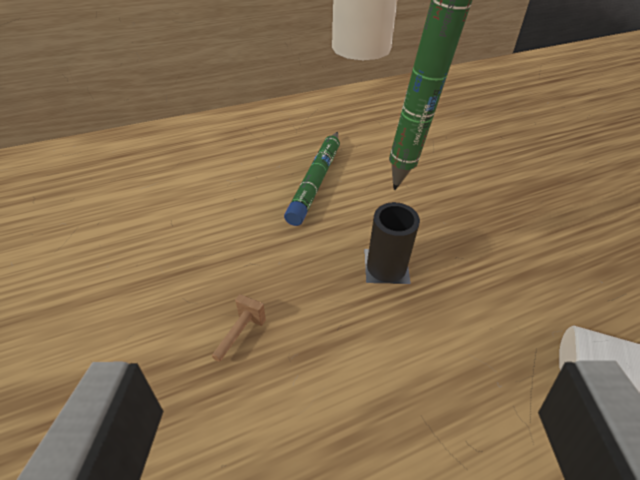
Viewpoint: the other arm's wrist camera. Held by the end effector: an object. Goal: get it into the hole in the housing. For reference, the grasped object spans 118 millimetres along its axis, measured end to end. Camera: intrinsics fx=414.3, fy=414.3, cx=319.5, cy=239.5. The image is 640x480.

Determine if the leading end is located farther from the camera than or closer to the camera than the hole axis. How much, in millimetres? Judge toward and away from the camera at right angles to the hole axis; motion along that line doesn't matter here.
closer, 3 mm

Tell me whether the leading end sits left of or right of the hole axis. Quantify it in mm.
left, 4 mm

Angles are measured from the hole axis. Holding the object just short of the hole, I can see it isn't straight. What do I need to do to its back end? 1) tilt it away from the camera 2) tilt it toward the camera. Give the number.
2

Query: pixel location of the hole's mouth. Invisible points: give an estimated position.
[396, 218]

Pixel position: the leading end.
[394, 189]

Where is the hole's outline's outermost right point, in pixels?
[414, 221]

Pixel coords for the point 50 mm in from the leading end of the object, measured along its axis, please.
[423, 94]

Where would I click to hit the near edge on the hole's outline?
[394, 231]

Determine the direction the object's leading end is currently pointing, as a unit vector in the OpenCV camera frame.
[-0.09, 0.67, 0.74]

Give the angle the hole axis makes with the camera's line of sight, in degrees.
44.4°

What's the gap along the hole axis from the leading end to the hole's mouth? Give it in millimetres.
22 mm

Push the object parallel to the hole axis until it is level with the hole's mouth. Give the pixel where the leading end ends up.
[388, 220]
